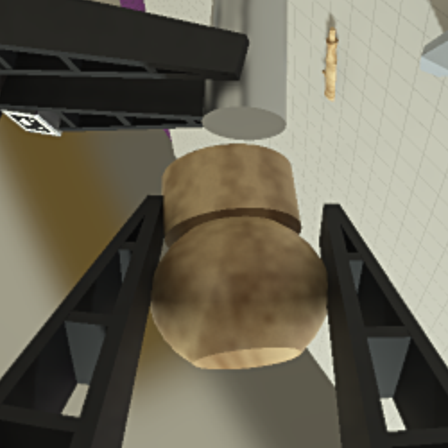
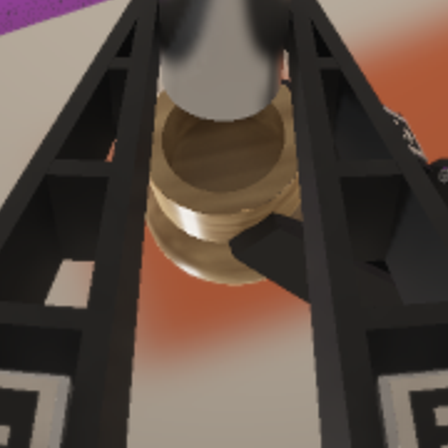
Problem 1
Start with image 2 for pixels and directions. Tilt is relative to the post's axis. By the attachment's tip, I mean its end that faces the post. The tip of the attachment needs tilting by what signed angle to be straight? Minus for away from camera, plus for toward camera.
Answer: -11°
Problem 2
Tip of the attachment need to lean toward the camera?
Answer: No
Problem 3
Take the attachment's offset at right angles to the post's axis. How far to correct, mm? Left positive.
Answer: 0.9 mm
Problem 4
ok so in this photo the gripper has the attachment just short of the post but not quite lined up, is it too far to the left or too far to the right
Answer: too far to the right
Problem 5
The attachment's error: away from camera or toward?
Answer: Toward the camera.
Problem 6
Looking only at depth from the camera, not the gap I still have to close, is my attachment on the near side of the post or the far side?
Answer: It's on the near side.
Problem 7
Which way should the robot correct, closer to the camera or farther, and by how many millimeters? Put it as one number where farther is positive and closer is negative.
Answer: +3.4 mm
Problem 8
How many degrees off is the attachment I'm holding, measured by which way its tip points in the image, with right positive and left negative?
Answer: -6°
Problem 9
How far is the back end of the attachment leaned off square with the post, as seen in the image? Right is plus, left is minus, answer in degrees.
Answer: 6°
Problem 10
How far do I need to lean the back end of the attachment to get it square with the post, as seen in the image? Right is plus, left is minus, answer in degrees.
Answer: -6°
